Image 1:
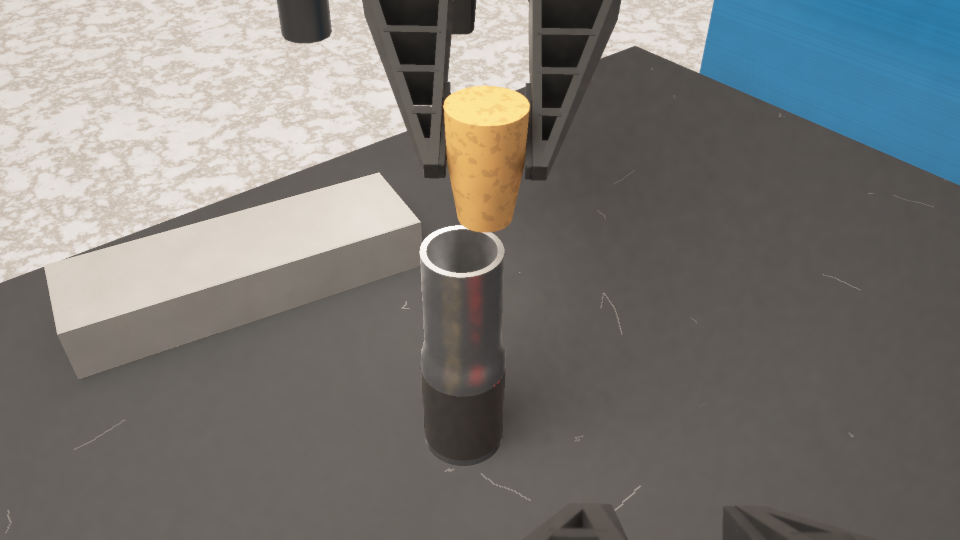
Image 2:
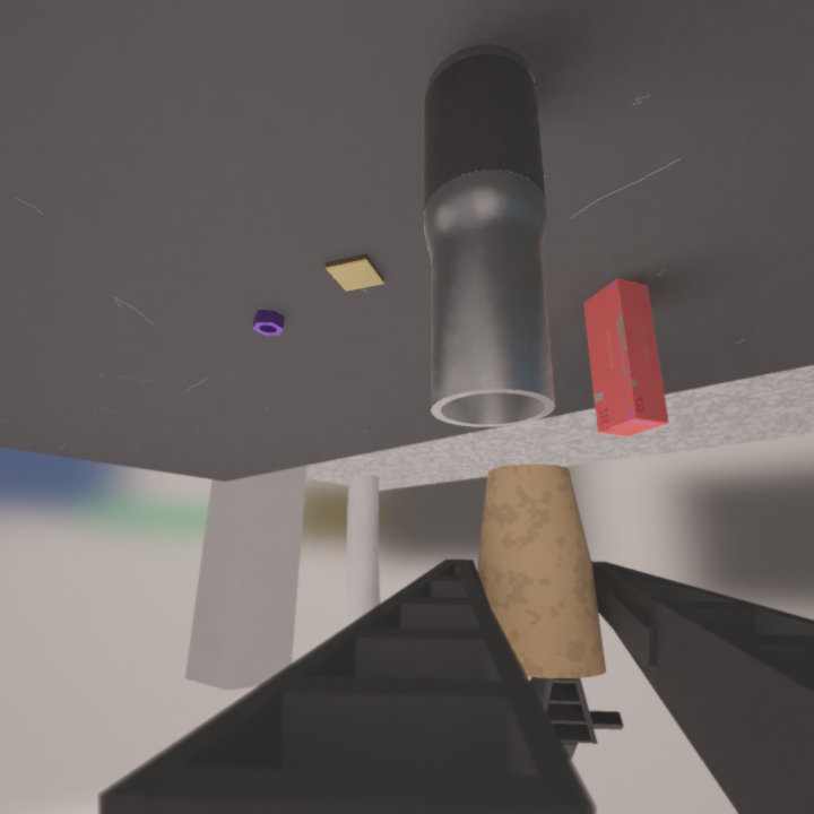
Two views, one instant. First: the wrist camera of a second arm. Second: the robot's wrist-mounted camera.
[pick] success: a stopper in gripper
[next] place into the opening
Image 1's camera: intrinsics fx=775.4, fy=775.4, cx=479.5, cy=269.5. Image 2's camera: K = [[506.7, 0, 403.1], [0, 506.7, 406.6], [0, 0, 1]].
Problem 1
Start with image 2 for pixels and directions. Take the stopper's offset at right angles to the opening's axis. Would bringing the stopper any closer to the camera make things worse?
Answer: No

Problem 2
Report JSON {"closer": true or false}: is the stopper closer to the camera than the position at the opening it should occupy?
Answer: {"closer": false}

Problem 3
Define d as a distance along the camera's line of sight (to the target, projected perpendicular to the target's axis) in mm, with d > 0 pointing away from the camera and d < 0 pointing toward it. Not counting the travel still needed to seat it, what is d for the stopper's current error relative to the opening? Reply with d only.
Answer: 2.0

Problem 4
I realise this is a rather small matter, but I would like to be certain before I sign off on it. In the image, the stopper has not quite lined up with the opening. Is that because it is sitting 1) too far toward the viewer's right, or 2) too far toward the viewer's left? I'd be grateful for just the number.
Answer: 1

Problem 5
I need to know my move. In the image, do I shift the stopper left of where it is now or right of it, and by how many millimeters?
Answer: Left of it, 8.1 mm
